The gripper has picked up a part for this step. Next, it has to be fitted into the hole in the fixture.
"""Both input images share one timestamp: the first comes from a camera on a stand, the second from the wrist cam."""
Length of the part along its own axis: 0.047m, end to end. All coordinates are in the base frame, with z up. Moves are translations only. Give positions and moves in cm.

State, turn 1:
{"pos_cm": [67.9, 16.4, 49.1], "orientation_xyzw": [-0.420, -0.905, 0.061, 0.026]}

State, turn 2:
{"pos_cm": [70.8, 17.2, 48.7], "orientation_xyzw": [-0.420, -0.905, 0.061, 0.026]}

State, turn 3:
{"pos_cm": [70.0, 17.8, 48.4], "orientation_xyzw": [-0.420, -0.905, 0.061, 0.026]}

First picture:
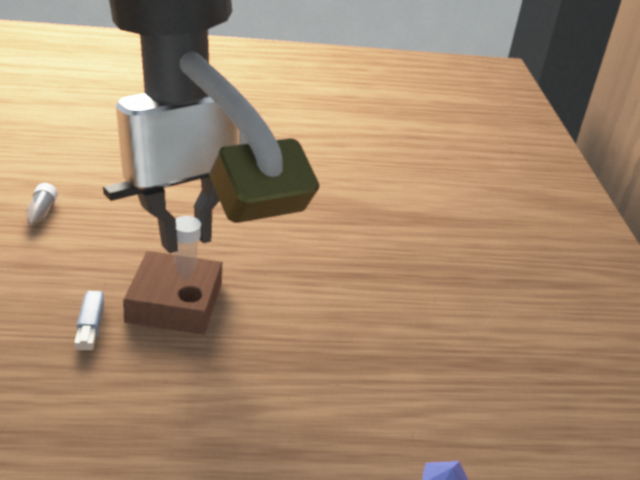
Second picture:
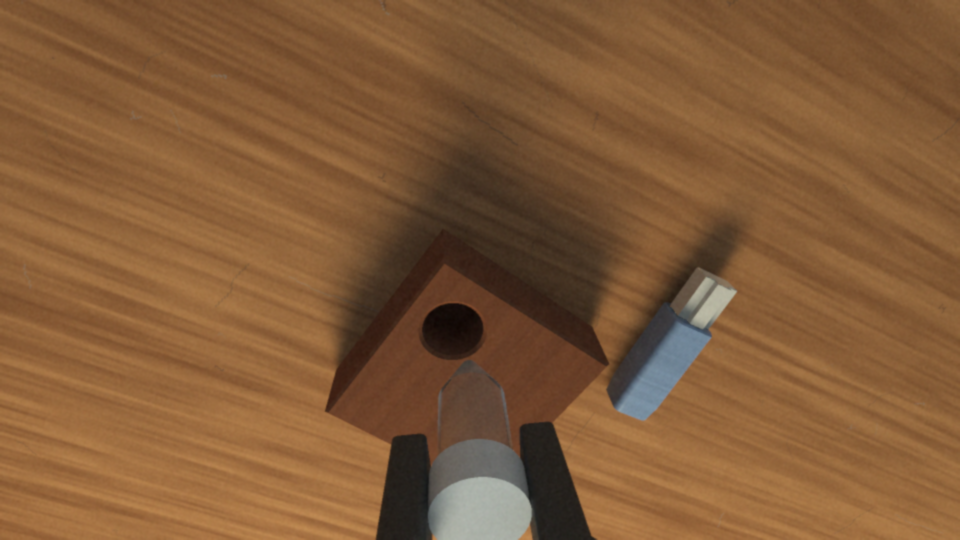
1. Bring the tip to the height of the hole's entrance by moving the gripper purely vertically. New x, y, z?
[70.0, 17.8, 46.9]
